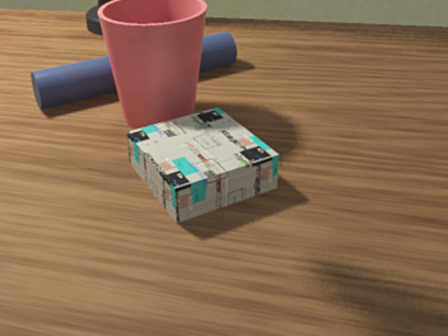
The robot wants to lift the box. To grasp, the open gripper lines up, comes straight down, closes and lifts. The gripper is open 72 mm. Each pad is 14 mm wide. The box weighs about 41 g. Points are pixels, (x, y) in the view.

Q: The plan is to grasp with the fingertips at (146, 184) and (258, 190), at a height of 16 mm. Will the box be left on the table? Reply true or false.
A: true
